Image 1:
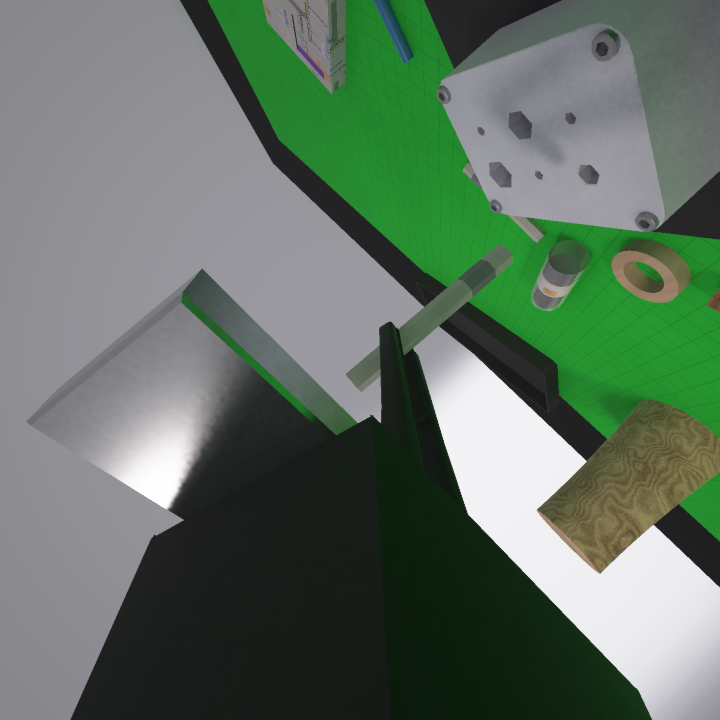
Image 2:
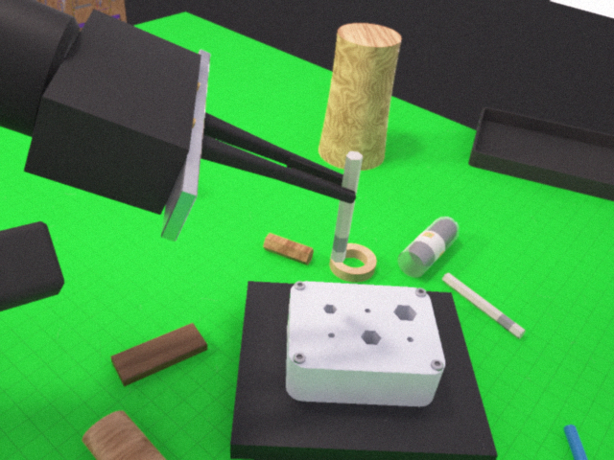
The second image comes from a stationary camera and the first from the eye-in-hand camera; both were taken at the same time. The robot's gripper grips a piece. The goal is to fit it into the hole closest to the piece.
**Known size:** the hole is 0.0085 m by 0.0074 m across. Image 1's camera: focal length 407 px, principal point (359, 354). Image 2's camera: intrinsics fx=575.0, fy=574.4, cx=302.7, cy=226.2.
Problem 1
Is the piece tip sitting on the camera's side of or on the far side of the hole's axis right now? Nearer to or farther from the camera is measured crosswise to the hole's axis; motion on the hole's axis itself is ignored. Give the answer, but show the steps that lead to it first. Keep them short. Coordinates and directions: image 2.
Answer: Image 2: tip at (337, 258), hole at (330, 308)
Image 1: tip at (505, 253), hole at (587, 175)
Let g be the gap along the axis, d the offset away from image 2's camera, and s the offset to the right in image 2
s ≈ -0.1 mm
In image 2 it looks 27.5 mm out along the axis: 0.69 g + 0.72 d = 27.5
In image 1 it looks 0.7 mm across the axis (down is positive): 0.73 d - 0.69 s = 0.7
Solving: g = 39.0 mm, d = 0.9 mm
Final answer: far side

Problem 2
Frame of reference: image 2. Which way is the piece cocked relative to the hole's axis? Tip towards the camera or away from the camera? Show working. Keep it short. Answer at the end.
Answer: If it were straight, the piece would be seen about 49° from end-on
It's seen about 47° from end-on
Its rear end leans 49 - 47 = 2° towards the camera, so its tip points away from the camera
Final answer: away
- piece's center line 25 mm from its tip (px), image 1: (449, 300)
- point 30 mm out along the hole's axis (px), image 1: (523, 234)
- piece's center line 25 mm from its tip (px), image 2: (343, 224)
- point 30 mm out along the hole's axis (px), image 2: (336, 271)
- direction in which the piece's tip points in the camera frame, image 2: [-0.08, 0.75, 0.65]
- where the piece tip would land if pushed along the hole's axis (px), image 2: (330, 307)
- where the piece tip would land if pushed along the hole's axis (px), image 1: (588, 177)

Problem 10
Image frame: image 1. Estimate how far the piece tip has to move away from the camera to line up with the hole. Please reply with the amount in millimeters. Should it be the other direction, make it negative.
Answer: -0.6

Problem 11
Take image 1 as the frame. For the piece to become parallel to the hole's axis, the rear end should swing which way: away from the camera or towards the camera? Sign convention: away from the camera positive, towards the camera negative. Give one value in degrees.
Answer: 1
